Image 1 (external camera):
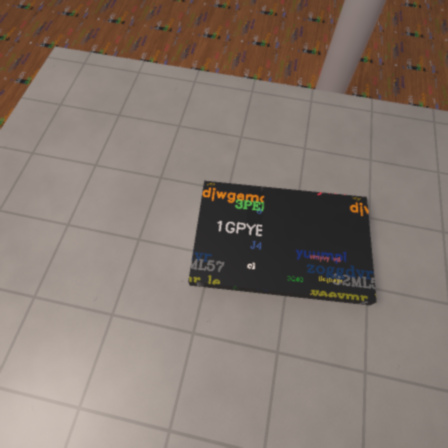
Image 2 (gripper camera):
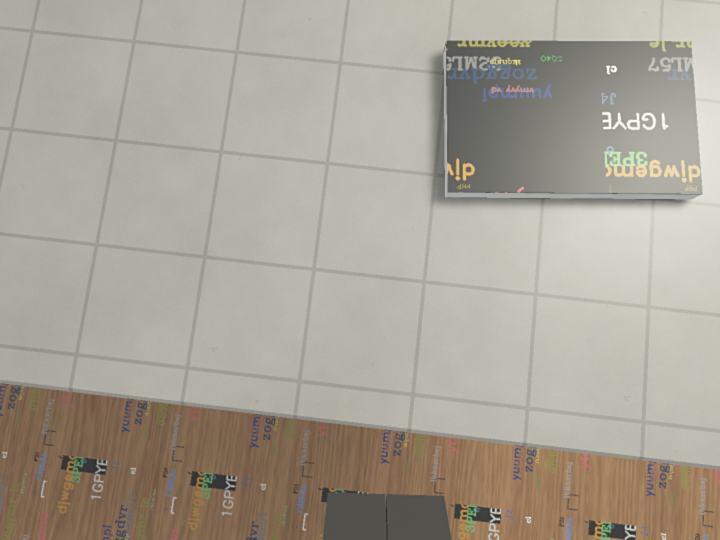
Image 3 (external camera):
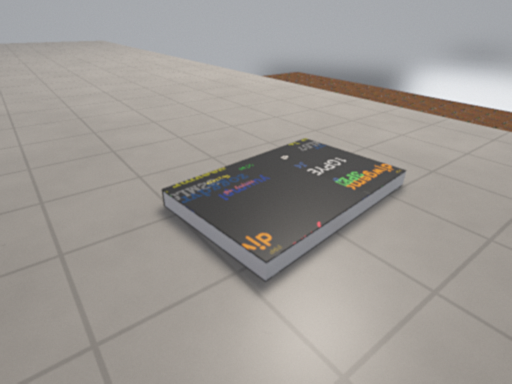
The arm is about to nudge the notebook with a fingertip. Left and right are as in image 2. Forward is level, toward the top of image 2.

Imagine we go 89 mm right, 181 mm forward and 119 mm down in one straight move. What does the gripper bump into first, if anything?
Nothing
